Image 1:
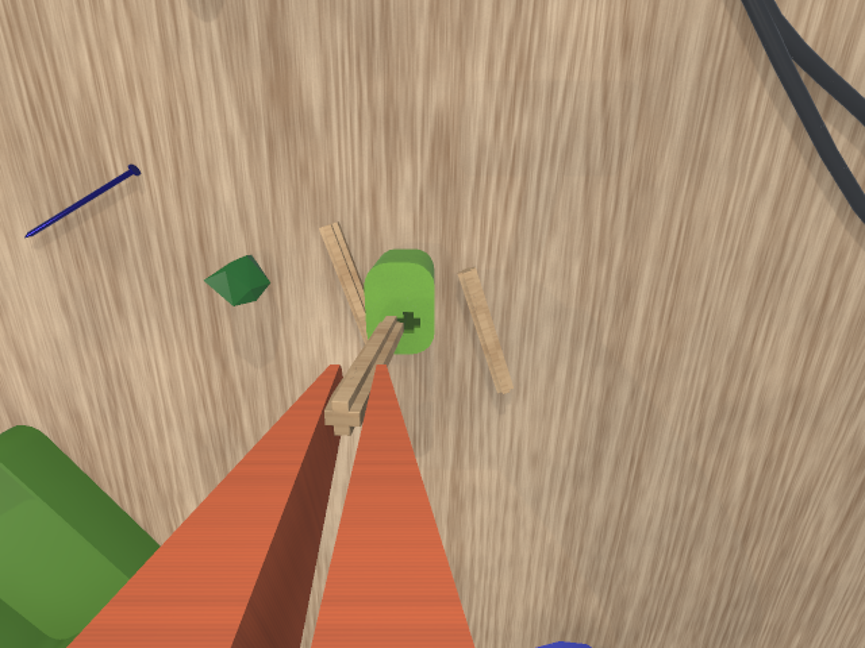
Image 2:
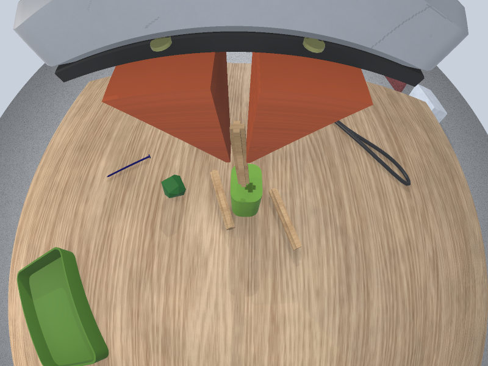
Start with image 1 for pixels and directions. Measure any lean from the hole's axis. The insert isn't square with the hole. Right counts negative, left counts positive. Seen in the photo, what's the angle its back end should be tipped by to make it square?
-5°
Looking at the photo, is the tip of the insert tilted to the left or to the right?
To the right.
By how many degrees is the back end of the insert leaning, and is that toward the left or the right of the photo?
5°, toward the left.
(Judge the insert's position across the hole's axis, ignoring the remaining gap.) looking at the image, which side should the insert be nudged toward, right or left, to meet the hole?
right
